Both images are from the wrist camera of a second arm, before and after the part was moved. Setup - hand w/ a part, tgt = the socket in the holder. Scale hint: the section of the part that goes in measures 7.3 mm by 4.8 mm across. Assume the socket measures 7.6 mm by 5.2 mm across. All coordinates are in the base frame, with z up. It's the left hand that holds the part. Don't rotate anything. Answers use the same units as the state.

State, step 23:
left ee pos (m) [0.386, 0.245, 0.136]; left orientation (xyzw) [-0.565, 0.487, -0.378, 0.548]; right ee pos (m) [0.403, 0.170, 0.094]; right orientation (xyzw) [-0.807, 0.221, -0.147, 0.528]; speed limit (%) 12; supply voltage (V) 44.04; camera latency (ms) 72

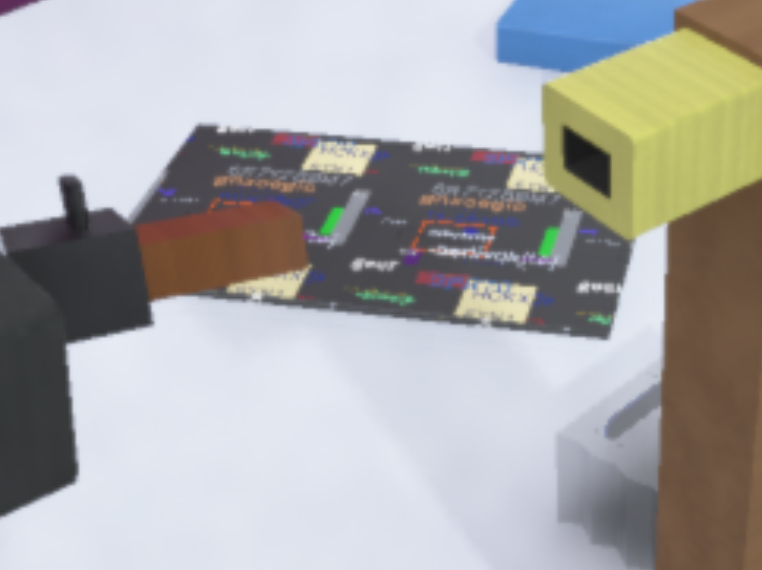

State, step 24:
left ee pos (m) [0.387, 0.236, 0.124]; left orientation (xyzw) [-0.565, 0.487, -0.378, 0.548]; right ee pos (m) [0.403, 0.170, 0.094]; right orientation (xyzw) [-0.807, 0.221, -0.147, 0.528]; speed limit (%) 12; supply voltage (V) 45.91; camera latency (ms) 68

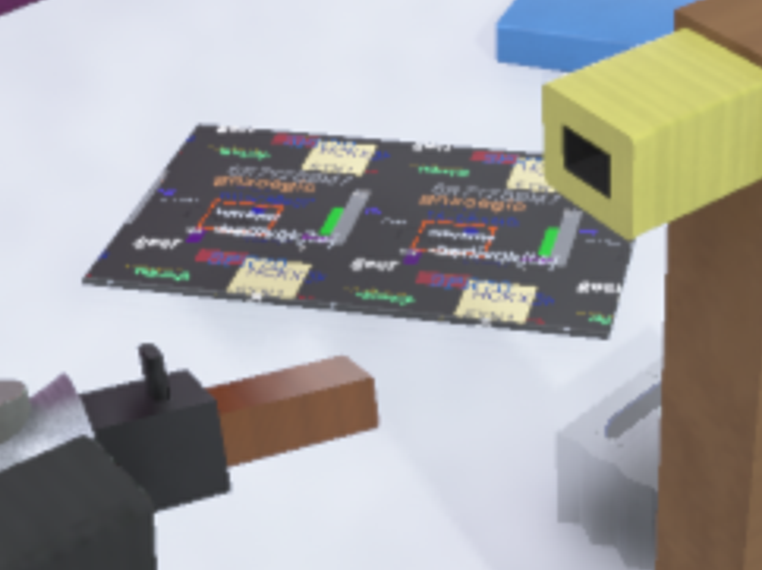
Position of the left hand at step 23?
[0.386, 0.245, 0.136]
